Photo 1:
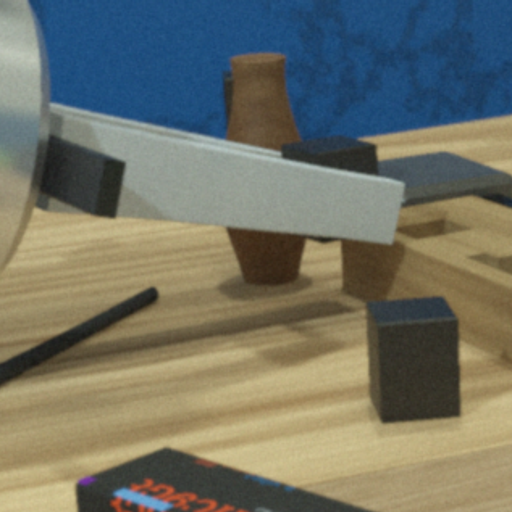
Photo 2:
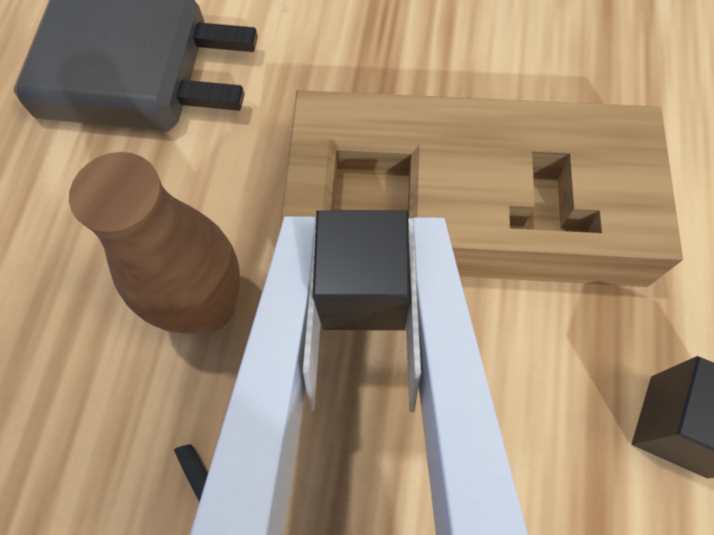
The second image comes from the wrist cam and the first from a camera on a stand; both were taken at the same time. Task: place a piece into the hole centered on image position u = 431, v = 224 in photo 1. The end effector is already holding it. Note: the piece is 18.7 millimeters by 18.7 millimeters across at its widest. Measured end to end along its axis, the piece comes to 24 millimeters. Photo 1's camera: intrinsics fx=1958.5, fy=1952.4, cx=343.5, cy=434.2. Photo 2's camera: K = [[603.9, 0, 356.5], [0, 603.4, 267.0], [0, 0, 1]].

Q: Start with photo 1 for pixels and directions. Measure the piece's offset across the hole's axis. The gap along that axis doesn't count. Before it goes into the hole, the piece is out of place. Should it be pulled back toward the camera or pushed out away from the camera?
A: Pushed out
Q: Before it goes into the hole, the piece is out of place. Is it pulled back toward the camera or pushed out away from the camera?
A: Pulled back
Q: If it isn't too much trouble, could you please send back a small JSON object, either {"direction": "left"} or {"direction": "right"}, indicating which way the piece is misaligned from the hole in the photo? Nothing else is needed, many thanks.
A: {"direction": "left"}
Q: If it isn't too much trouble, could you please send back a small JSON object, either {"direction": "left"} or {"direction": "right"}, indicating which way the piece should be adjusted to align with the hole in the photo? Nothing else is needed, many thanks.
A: {"direction": "right"}
